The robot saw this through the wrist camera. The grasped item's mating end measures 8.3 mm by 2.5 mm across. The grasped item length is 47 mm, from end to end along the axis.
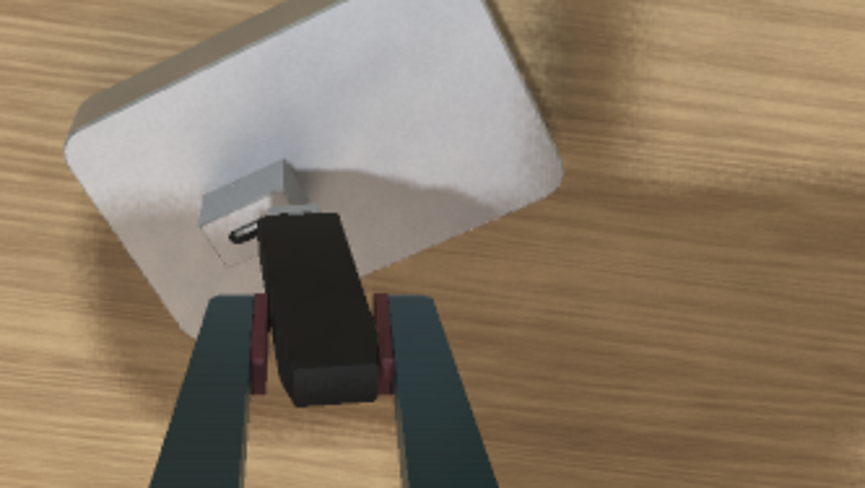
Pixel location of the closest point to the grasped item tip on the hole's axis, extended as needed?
(253, 237)
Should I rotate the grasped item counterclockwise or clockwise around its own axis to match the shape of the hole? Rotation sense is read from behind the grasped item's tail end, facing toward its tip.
counterclockwise
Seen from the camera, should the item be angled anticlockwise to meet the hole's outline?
Yes
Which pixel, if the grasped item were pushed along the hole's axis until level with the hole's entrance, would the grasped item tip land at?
(293, 204)
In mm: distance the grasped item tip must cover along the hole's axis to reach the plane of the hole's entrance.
2.2 mm
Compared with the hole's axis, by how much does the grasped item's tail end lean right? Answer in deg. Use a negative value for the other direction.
7
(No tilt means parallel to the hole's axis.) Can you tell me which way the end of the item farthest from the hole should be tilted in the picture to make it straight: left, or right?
Left
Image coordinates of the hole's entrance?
(254, 229)
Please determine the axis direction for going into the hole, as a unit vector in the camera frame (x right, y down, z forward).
[0.00, -0.43, 0.90]
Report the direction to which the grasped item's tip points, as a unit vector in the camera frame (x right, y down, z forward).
[-0.12, -0.35, 0.93]
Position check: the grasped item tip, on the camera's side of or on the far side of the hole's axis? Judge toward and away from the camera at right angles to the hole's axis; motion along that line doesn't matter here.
camera's side
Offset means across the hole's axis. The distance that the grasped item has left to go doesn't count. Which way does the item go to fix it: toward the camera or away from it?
Away from the camera, 5.0 mm.
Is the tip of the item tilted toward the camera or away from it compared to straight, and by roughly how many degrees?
Away from the camera, 5°
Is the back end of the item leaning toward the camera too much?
Yes
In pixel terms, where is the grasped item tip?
(293, 211)
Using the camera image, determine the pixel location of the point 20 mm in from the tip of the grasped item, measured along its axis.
(308, 274)
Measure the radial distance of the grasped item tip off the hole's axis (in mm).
7.8
